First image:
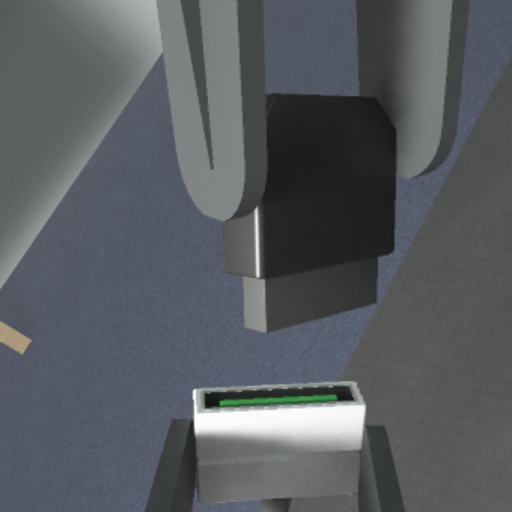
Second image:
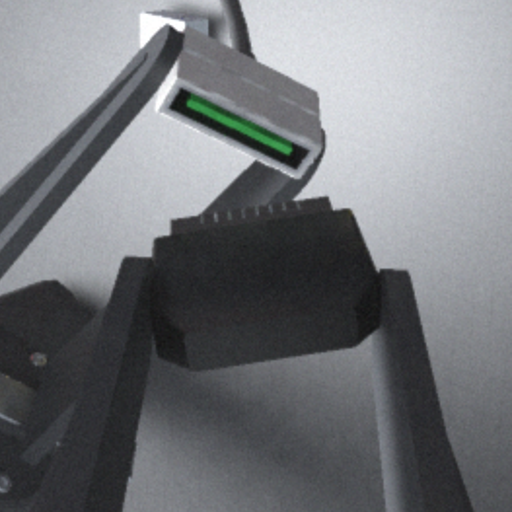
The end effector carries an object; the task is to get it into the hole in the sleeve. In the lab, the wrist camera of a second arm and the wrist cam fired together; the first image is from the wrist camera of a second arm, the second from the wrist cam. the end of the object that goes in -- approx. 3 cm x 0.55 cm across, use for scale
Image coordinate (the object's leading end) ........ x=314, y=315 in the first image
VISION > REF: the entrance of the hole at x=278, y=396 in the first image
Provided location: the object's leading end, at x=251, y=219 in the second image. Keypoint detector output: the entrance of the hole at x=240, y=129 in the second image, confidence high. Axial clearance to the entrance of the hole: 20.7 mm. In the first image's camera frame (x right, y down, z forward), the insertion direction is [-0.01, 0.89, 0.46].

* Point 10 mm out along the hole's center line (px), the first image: x=279, y=354
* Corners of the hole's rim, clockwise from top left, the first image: x=203, y=392, x=348, y=385, x=354, y=400, x=204, y=408
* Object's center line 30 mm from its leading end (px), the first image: x=314, y=148
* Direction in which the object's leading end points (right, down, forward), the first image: [0.02, 0.97, 0.25]
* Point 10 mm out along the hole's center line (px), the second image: x=238, y=157
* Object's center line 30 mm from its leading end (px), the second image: x=266, y=307
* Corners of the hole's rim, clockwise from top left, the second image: x=180, y=86, x=310, y=150, x=296, y=170, x=167, y=108
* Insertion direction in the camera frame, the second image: [0.03, -0.52, 0.86]
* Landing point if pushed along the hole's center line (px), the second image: x=253, y=157
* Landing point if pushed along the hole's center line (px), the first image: x=310, y=408

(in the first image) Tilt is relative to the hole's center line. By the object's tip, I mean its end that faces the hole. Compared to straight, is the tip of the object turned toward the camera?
Yes

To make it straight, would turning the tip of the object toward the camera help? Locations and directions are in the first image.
No

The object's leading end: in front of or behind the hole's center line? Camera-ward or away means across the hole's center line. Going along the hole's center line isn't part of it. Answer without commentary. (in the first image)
In front

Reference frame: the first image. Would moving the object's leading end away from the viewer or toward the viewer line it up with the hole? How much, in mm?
Away, 3.6 mm

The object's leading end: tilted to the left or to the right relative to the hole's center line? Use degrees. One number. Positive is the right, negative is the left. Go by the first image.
3

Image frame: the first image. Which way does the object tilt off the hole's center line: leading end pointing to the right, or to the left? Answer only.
Right

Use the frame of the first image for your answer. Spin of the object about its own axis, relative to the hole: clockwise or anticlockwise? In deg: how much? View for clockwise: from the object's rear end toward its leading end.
Anticlockwise, 37 deg

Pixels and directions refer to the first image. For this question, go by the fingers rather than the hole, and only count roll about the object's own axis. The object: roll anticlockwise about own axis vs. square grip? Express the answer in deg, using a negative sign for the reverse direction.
9

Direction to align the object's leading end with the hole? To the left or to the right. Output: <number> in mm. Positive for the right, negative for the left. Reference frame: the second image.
-2.9
